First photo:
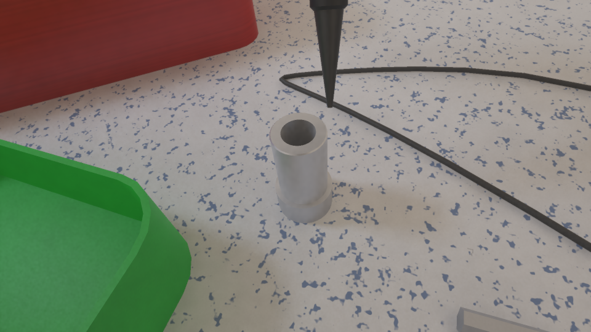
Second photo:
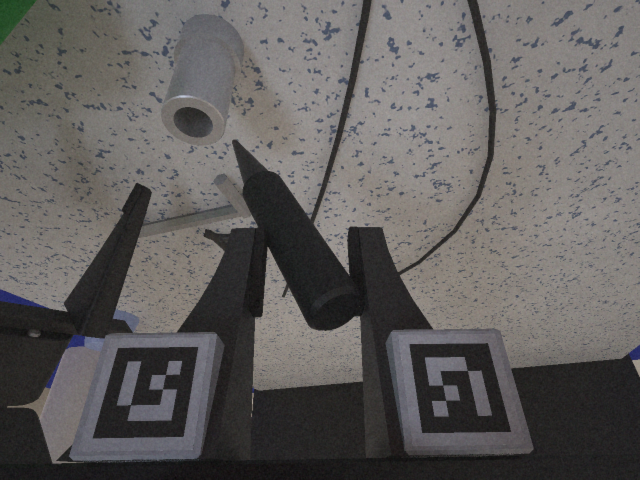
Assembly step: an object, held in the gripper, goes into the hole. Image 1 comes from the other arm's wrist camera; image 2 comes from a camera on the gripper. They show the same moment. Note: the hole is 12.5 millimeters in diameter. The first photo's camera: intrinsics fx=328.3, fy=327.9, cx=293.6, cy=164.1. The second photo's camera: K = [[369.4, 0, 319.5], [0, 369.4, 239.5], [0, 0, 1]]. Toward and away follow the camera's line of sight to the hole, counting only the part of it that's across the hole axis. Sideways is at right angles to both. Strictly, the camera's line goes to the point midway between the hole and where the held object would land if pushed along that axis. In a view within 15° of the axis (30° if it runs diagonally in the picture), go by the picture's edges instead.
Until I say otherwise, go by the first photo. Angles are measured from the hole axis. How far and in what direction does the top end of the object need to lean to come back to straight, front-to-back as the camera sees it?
28° toward the camera
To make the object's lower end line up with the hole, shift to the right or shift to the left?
Left
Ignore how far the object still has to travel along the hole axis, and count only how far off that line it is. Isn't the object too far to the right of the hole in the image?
Yes
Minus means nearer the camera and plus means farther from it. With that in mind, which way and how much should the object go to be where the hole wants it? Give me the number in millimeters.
-7.8 mm
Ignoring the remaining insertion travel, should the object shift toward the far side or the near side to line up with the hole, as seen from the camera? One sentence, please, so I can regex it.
It should shift toward the near side.
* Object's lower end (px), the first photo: [329, 107]
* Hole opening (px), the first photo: [298, 132]
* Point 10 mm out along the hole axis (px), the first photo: [295, 111]
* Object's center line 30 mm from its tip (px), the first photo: [328, 13]
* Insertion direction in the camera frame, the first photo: [0.08, 0.60, 0.79]
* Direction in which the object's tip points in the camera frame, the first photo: [0.06, 0.91, 0.41]
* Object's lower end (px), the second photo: [234, 141]
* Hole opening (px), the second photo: [193, 123]
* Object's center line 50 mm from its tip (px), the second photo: [285, 227]
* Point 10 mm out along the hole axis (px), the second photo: [188, 144]
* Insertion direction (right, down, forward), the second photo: [-0.01, -0.84, 0.54]
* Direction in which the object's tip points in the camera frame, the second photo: [-0.41, -0.60, 0.69]
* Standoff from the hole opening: 3.7 mm
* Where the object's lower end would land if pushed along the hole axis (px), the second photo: [235, 134]
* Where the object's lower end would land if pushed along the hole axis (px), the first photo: [329, 114]
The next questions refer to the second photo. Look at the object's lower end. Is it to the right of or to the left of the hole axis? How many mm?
Right, 13.9 mm
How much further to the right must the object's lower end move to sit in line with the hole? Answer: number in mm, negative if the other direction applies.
-13.9
